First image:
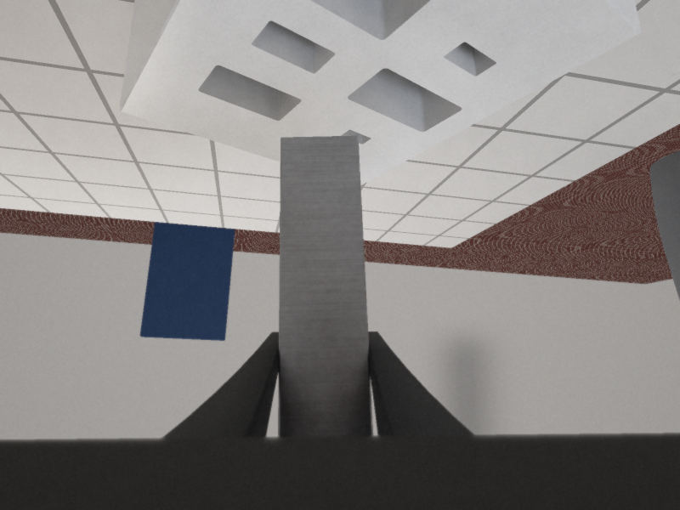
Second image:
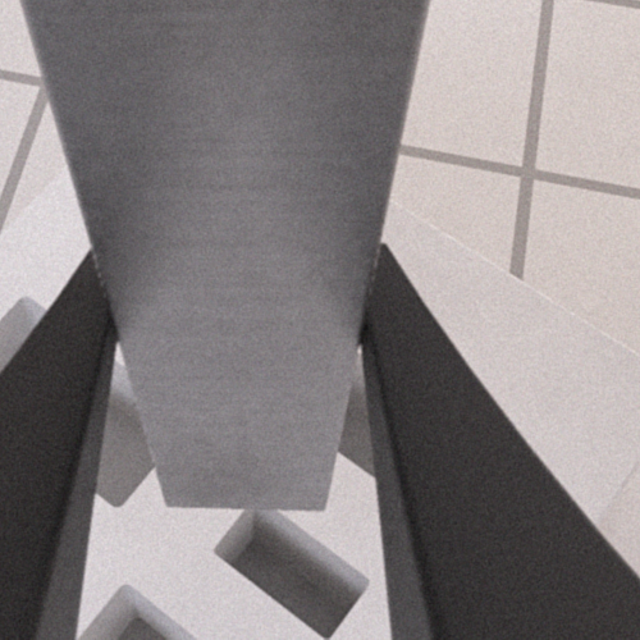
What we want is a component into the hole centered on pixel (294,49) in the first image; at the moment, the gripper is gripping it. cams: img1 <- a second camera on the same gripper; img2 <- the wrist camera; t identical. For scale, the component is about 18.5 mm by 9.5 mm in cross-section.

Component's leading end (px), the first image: (320, 147)
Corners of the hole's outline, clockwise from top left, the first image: (270, 19), (336, 53), (314, 74), (250, 44)
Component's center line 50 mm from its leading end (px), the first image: (324, 353)
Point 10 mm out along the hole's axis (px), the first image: (293, 83)
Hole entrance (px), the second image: (291, 566)
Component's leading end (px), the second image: (245, 469)
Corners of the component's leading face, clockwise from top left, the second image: (167, 428), (325, 431), (326, 511), (164, 507)
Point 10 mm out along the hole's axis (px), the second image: (294, 547)
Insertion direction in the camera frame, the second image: [0.07, 0.43, 0.90]
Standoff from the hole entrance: 24.2 mm
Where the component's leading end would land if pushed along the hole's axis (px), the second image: (243, 523)
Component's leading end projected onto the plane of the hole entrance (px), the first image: (320, 64)

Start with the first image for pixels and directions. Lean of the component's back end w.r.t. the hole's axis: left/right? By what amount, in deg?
Right, 1.2 deg

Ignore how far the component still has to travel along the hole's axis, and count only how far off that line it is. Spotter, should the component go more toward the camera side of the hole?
Yes

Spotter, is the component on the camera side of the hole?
No

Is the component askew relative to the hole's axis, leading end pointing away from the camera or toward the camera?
Away

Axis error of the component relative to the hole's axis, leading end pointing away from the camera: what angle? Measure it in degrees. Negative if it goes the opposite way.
1.8

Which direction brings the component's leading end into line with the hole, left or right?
Left

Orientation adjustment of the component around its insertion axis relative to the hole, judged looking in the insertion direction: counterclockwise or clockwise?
clockwise

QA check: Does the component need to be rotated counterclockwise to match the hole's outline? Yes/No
No

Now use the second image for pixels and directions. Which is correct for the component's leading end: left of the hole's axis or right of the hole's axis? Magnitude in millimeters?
Left, 6.1 mm

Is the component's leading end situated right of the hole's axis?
No

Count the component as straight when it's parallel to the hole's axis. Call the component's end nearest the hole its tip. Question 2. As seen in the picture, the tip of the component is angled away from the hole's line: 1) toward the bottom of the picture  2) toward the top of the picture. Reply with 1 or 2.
2

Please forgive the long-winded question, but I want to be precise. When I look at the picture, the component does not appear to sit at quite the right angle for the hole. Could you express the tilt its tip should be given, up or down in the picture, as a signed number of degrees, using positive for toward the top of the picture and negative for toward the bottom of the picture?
-1.6°
